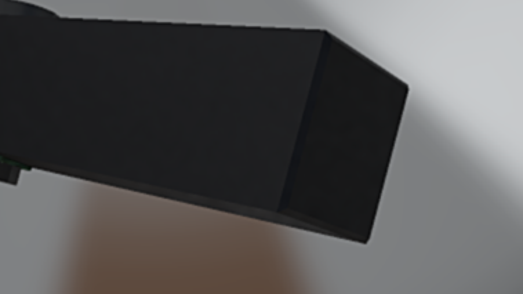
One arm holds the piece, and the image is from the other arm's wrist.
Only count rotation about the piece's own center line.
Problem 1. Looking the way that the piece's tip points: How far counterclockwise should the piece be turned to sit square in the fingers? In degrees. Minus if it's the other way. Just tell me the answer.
0.0
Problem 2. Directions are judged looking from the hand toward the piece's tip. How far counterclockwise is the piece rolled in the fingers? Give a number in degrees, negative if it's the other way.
0.0
